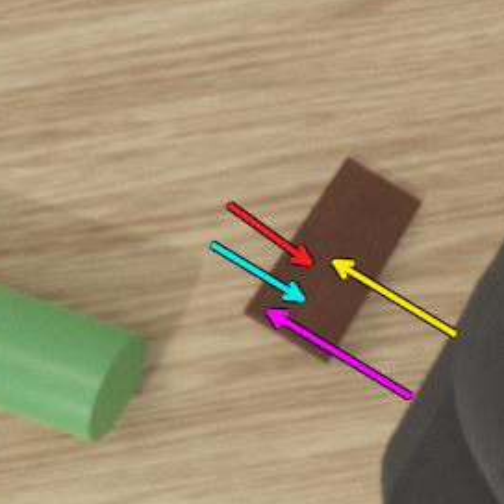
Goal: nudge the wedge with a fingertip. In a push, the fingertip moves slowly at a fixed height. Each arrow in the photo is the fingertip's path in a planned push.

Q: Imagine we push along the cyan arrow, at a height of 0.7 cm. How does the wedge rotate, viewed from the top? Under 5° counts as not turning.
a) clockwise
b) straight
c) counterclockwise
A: c
